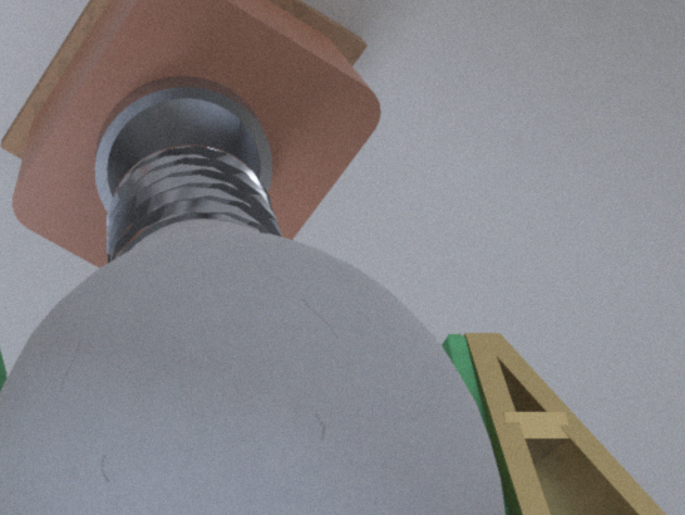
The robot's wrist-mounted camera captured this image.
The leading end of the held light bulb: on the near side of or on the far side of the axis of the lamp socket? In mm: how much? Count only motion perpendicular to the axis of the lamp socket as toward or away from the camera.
0 mm
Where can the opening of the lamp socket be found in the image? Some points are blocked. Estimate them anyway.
(183, 171)
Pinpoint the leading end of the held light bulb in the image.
(189, 216)
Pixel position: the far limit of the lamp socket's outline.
(195, 239)
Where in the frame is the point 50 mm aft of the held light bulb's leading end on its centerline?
(225, 444)
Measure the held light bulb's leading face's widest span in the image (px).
151 px
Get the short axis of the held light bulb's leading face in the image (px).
136 px
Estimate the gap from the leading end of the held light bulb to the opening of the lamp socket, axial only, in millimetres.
17 mm
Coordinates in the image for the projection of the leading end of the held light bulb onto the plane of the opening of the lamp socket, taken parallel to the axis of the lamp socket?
(181, 170)
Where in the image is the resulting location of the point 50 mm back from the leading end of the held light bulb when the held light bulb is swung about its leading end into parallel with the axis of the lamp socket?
(227, 444)
